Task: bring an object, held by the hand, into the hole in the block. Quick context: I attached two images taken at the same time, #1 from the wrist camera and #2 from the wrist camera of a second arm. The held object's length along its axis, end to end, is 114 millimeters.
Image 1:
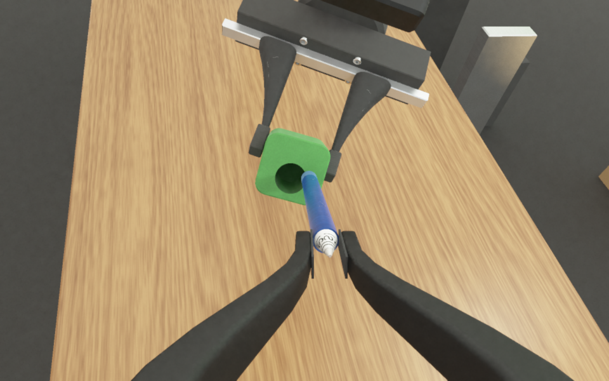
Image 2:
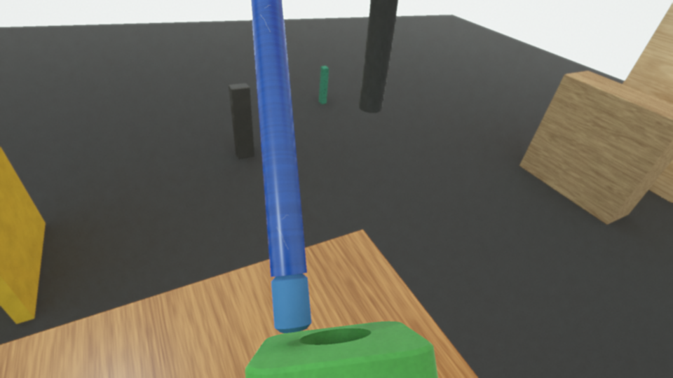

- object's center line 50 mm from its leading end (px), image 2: [275, 108]
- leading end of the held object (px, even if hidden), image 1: [308, 178]
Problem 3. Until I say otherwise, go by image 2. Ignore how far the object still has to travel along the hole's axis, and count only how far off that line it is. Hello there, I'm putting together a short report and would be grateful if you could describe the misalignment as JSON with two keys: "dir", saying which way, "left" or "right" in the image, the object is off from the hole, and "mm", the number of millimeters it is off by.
{"dir": "left", "mm": 8.7}
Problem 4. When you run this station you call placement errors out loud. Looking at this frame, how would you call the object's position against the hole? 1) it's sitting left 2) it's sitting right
1
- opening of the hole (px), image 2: [335, 335]
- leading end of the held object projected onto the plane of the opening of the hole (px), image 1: [308, 177]
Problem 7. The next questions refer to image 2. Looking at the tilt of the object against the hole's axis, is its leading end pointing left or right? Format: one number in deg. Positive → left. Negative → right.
0
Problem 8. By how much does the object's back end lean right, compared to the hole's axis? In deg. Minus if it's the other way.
0
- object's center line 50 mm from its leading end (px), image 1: [315, 200]
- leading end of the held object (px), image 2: [293, 330]
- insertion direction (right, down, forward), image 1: [-0.04, -0.21, 0.98]
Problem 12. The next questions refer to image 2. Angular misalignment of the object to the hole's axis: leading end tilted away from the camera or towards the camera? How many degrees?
0 deg
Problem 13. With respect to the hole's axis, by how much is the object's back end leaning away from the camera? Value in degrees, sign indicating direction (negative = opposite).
0
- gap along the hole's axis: 2.7 mm
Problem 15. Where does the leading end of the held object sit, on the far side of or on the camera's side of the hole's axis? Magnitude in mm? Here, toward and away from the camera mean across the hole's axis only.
camera's side, 2.9 mm
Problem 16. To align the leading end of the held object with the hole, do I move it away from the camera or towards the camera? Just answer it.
away
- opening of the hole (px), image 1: [290, 178]
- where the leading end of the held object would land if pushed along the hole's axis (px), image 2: [294, 343]
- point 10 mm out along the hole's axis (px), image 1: [290, 182]
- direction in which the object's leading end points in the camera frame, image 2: [0.11, 0.98, -0.19]
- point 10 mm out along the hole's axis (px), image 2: [330, 289]
